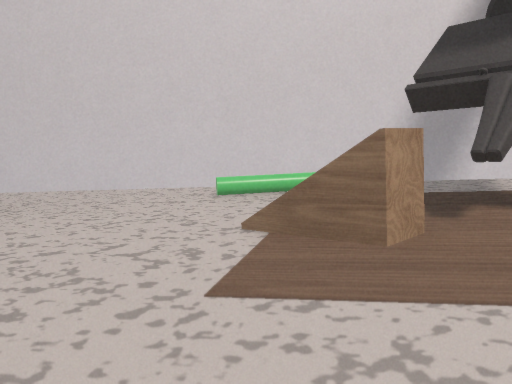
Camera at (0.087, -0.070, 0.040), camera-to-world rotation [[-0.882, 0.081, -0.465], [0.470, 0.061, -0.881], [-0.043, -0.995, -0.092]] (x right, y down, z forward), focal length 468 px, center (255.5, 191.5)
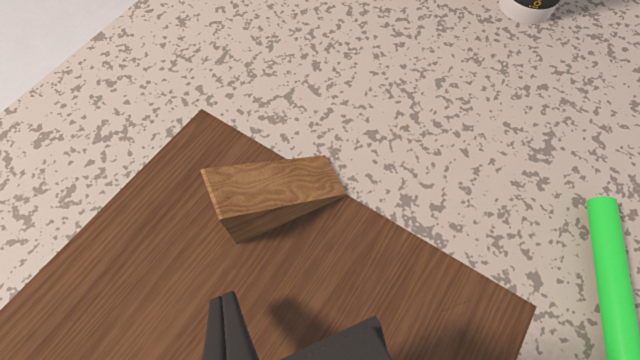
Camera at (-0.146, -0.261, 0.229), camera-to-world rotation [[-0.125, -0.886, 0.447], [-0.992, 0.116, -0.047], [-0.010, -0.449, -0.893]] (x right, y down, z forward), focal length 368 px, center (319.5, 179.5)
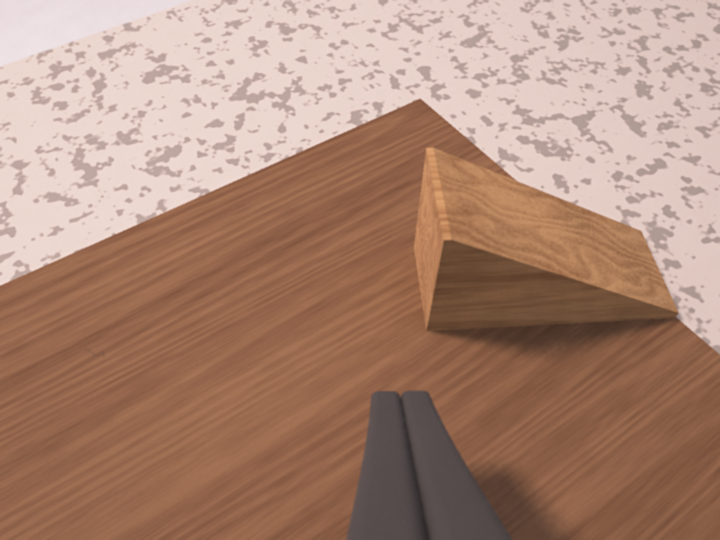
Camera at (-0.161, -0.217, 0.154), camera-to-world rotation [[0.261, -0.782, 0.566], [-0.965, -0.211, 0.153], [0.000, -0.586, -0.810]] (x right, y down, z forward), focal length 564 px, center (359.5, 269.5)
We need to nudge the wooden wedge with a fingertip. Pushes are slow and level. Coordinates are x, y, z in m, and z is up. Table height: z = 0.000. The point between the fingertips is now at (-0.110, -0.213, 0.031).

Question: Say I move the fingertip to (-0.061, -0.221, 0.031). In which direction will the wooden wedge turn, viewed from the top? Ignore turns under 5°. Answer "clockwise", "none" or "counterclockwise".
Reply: clockwise

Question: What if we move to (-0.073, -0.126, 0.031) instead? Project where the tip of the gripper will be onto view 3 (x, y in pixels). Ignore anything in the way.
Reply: (137, 212)

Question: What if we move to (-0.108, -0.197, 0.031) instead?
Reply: (335, 381)
